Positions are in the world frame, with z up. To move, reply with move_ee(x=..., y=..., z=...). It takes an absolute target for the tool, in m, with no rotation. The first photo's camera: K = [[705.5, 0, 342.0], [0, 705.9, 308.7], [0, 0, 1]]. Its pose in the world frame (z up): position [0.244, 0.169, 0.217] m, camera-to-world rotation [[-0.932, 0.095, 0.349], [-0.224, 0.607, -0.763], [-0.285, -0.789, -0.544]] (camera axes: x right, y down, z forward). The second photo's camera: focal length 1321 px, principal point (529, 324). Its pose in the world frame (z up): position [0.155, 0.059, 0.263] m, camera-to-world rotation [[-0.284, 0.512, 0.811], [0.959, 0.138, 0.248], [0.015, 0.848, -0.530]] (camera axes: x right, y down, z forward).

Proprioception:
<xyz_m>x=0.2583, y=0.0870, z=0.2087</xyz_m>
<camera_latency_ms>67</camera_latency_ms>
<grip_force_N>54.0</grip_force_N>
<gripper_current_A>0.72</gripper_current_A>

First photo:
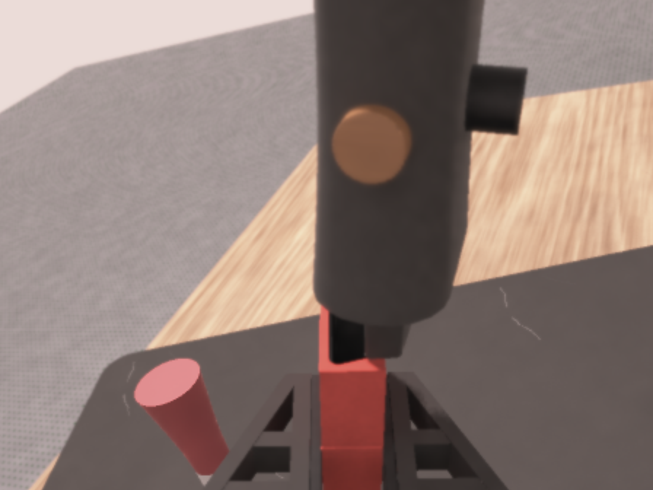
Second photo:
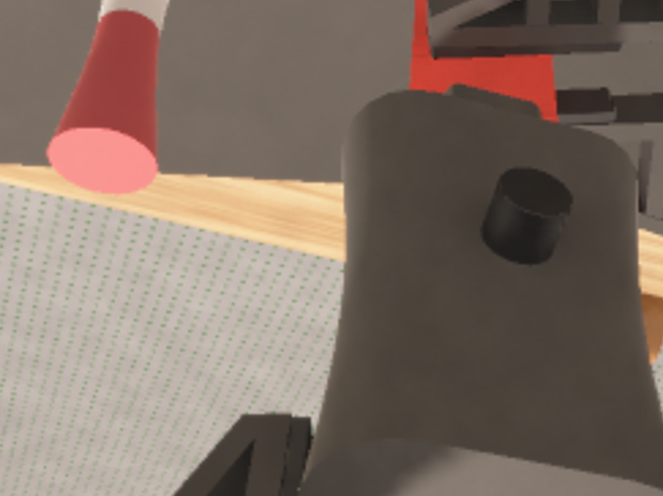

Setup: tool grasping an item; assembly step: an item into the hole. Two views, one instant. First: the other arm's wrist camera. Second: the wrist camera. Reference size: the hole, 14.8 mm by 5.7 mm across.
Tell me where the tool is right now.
x=0.2583, y=0.0870, z=0.2087
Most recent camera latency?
67 ms
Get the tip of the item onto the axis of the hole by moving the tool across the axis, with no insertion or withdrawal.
move_ee(x=0.2641, y=0.0875, z=0.2104)
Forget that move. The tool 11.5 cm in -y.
move_ee(x=0.2583, y=-0.0280, z=0.2087)
